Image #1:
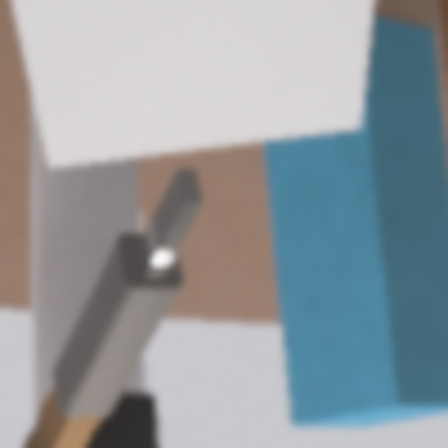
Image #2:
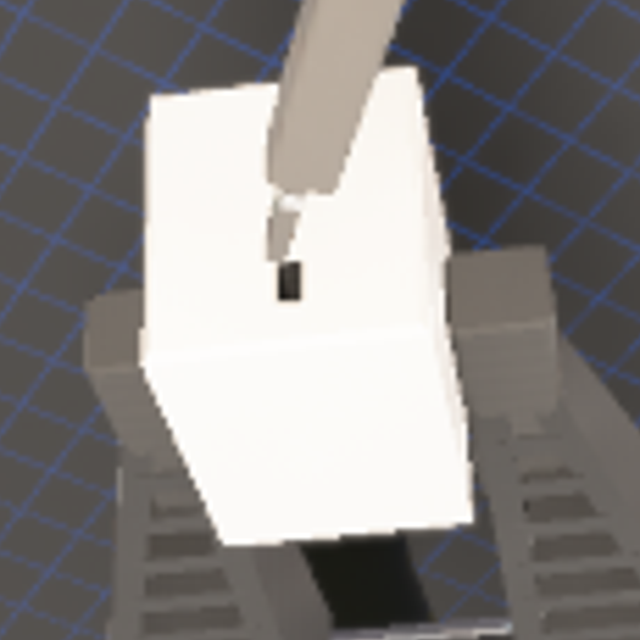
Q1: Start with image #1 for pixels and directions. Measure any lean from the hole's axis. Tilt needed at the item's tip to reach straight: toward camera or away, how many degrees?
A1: Toward, 4.2°
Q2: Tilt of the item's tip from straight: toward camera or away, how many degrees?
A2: Away, 4.2°
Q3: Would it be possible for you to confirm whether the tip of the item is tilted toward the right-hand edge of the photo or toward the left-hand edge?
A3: It is tilted toward the right-hand edge.
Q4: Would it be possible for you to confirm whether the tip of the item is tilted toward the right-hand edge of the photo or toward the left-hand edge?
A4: It is tilted toward the right-hand edge.
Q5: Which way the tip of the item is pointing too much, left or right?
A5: It points too much to the right.
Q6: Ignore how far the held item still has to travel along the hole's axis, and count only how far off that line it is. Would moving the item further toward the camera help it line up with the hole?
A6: No
